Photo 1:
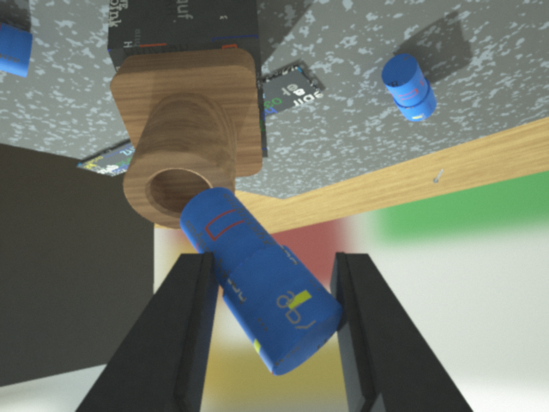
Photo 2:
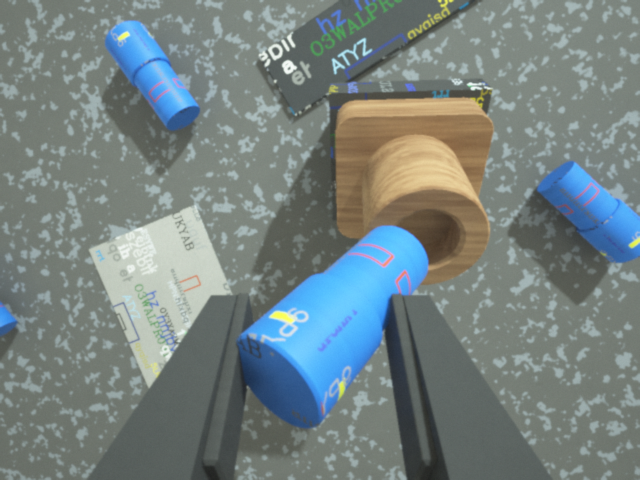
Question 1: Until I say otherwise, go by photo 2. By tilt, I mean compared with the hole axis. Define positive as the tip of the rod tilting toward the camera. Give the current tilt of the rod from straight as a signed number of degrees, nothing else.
-13
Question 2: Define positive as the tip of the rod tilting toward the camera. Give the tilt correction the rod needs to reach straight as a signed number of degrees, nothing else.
13
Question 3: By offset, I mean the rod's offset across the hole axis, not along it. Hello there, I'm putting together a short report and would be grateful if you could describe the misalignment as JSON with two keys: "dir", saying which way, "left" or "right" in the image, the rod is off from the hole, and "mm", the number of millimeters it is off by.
{"dir": "left", "mm": 7.6}
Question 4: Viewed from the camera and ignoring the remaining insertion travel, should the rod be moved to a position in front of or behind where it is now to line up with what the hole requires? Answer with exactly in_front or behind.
behind
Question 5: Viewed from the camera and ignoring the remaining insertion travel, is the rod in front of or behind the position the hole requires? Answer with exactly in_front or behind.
in_front
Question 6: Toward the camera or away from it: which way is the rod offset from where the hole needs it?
Toward
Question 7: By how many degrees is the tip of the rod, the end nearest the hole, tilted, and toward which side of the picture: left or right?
30° to the right
